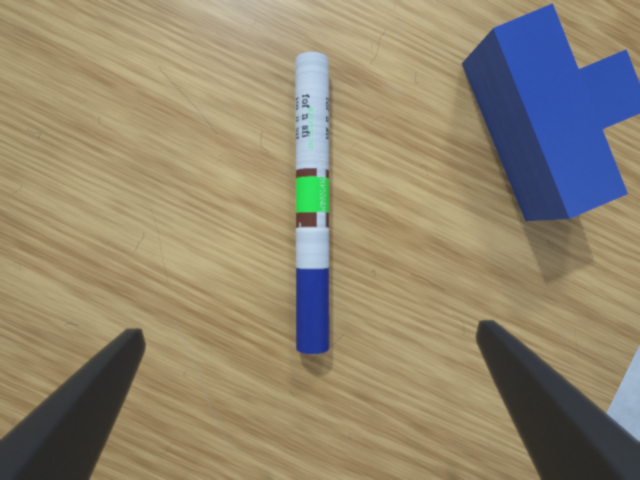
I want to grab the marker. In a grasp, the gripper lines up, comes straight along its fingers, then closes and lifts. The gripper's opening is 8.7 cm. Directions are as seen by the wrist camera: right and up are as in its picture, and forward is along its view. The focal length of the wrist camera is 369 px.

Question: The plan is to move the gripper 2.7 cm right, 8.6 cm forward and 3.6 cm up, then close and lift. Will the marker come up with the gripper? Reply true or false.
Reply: true
